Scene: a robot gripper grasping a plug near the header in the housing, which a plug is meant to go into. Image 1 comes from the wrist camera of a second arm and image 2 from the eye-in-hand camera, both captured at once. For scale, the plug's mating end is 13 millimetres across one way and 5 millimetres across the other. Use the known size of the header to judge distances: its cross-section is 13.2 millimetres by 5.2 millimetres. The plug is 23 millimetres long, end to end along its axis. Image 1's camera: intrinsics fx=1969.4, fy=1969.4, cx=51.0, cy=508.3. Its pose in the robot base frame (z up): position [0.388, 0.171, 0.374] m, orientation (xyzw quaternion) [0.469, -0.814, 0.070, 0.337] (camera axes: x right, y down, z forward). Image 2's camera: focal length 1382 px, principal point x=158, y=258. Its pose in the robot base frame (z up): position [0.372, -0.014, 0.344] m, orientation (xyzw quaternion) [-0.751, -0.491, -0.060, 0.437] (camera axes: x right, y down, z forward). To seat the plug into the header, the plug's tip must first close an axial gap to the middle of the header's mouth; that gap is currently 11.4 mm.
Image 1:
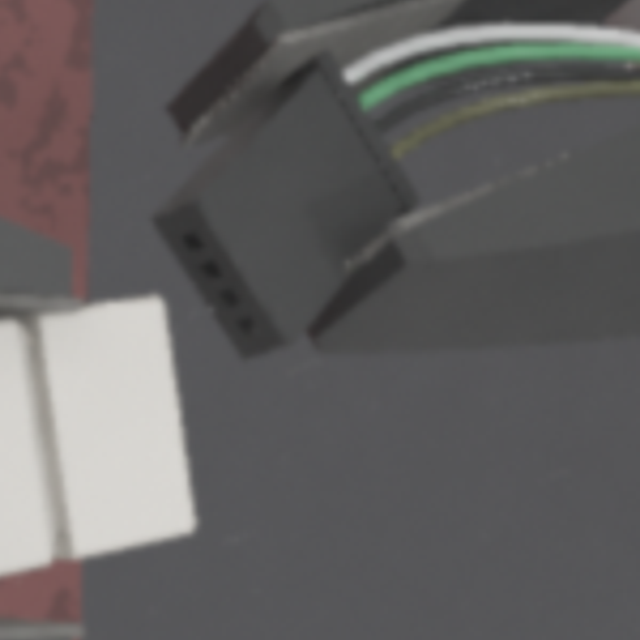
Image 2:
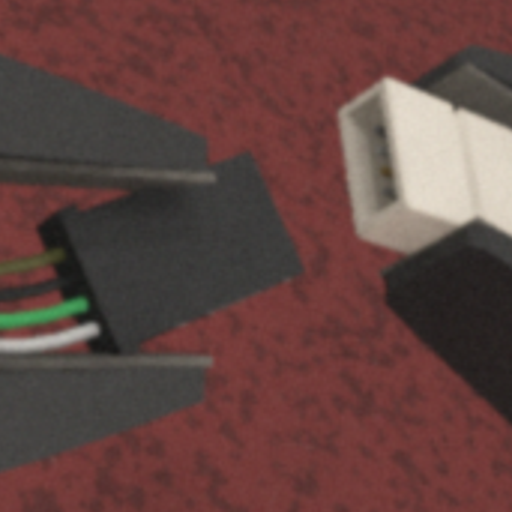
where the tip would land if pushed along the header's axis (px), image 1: x=92, y=302
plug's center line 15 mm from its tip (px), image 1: x=307, y=182
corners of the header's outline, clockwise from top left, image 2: x=344, y=114, x=379, y=90, x=398, y=200, x=361, y=222
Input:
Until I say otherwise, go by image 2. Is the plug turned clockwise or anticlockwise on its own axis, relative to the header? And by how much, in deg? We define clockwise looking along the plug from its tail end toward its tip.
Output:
7° clockwise
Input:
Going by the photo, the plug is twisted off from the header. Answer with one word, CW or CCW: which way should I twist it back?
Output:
CCW
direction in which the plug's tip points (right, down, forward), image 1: [-0.51, 0.60, -0.62]
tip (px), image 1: x=220, y=284
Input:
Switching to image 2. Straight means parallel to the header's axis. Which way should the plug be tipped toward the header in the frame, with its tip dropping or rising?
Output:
dropping
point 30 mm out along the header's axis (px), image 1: x=463, y=358
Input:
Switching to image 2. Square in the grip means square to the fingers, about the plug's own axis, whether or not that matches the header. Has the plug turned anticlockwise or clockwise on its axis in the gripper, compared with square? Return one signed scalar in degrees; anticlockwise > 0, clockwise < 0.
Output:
16
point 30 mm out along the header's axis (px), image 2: x=138, y=68
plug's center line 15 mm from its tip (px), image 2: x=145, y=265
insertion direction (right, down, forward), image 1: [-0.83, 0.17, -0.53]
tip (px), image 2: x=266, y=217
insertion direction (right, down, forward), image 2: [0.80, 0.23, 0.56]
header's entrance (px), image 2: x=370, y=156
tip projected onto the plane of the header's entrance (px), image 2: x=349, y=244
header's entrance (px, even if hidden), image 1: x=147, y=416
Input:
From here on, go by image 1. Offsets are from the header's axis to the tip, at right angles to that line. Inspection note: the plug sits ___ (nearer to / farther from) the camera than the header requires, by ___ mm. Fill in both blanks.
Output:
Farther from, 4.5 mm
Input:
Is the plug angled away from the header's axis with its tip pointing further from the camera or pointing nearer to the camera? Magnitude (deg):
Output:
16° nearer
